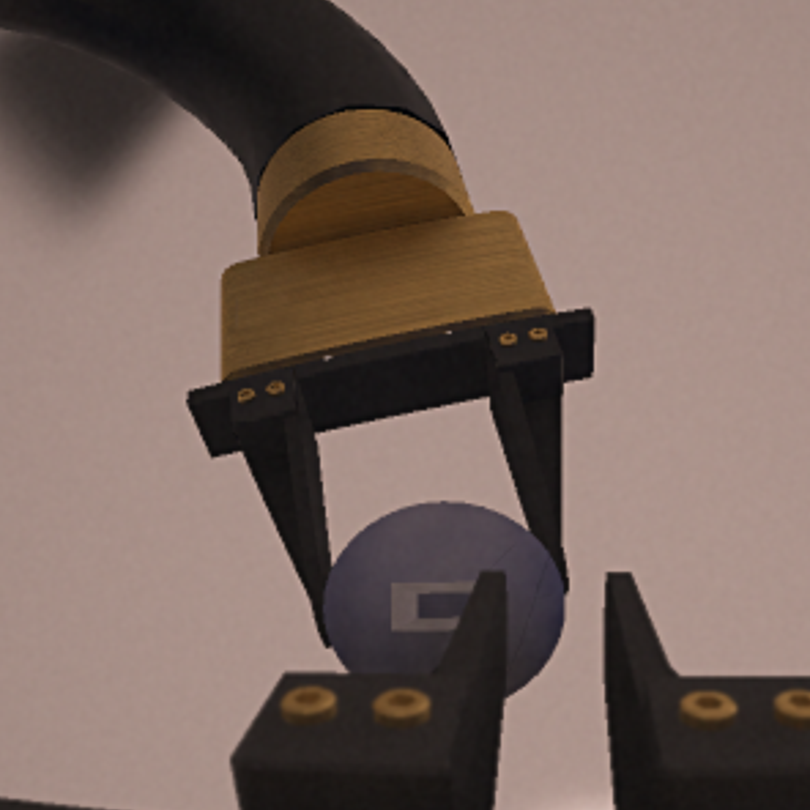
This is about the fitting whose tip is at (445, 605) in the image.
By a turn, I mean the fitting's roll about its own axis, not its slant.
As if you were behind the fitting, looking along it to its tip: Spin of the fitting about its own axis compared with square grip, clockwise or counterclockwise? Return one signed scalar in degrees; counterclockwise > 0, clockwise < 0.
11

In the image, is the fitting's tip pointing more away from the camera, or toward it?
toward
